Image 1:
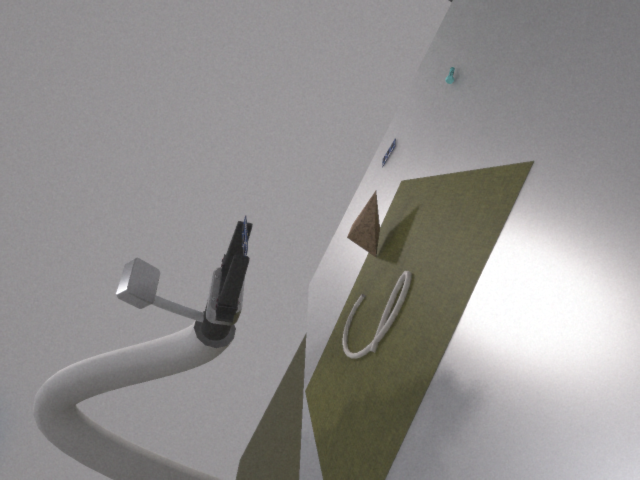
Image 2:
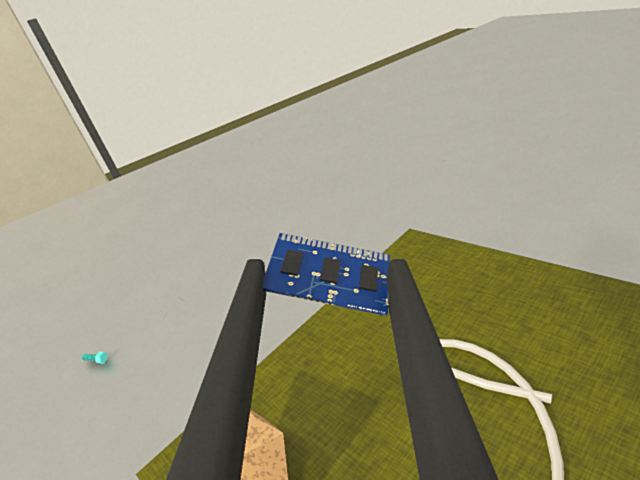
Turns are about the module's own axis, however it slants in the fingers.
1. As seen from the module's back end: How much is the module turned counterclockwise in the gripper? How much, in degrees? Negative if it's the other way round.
-8

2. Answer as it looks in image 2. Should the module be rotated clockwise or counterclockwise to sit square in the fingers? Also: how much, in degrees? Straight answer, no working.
counterclockwise, 8 deg
